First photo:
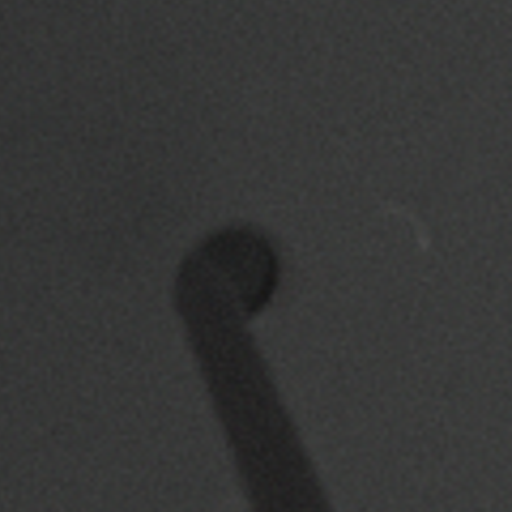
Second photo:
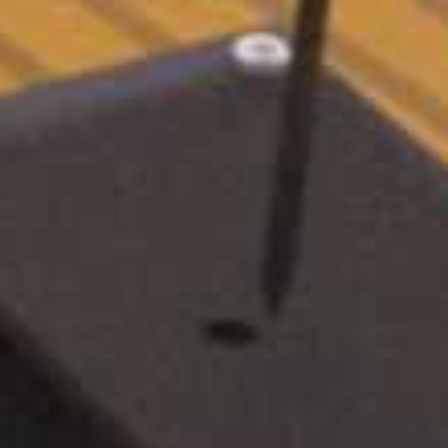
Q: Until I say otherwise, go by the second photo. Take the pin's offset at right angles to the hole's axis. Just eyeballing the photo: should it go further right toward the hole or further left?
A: It should go further left.
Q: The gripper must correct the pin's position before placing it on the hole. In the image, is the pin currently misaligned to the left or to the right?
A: To the right
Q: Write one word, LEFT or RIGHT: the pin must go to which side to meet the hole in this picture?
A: LEFT
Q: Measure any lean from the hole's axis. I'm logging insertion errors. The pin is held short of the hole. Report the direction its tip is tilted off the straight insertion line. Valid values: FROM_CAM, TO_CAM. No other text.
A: TO_CAM
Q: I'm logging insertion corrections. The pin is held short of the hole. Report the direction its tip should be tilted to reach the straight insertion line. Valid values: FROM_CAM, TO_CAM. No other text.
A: FROM_CAM
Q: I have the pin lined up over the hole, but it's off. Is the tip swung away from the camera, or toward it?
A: Toward the camera.
